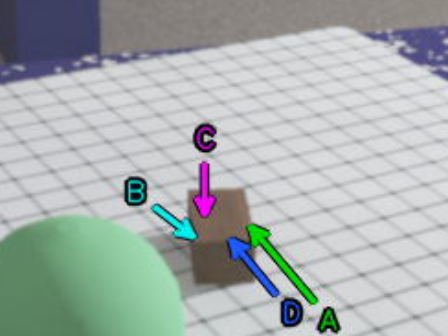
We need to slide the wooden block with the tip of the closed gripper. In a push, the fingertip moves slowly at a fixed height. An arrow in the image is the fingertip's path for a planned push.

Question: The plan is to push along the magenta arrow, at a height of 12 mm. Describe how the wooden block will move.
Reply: It slides, and turns counterclockwise by about 10° (seen from above).
